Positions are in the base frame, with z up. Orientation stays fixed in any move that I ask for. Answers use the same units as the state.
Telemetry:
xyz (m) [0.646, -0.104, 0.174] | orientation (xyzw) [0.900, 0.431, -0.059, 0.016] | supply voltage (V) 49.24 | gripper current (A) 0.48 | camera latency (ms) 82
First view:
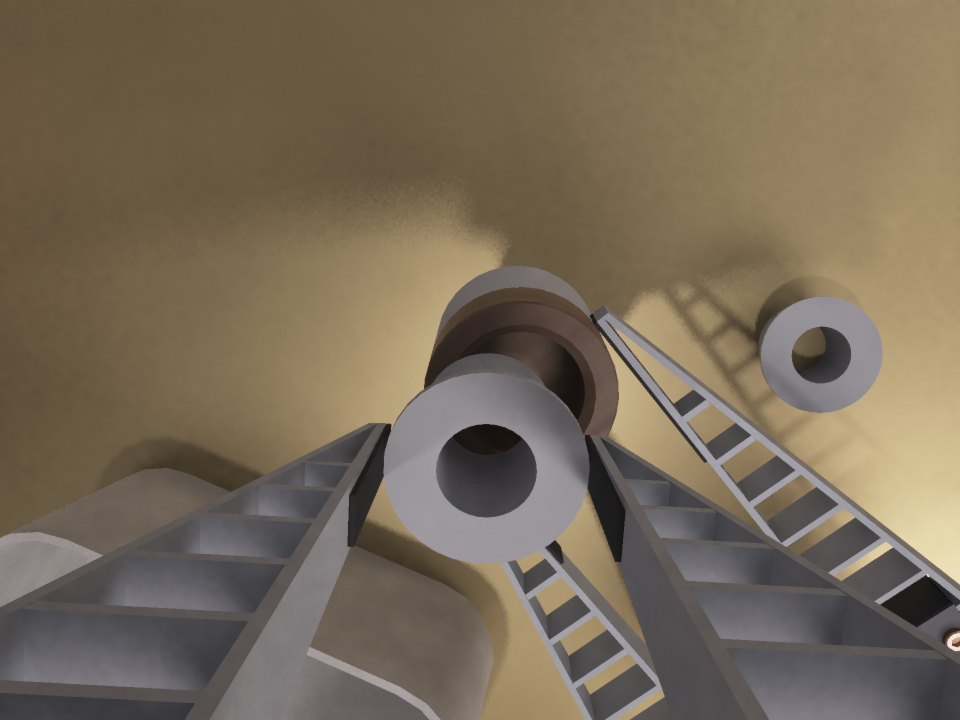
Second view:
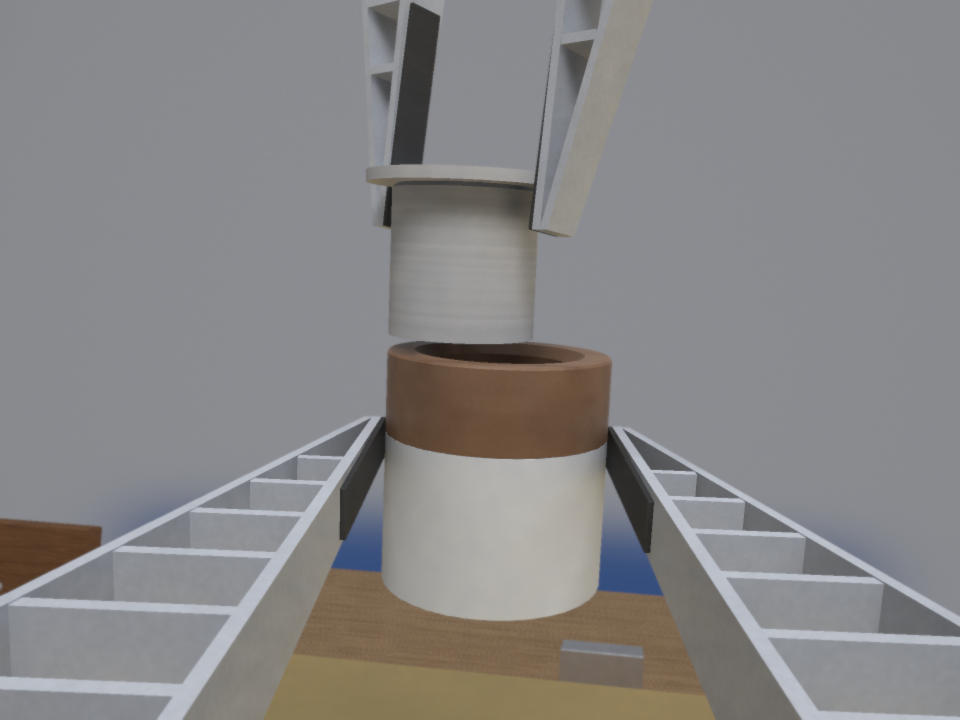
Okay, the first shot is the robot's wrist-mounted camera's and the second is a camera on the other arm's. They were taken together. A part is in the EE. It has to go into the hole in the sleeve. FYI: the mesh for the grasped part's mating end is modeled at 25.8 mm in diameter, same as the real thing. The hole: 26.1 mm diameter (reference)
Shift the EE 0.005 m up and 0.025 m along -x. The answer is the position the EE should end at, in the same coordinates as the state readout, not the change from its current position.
[0.621, -0.104, 0.179]
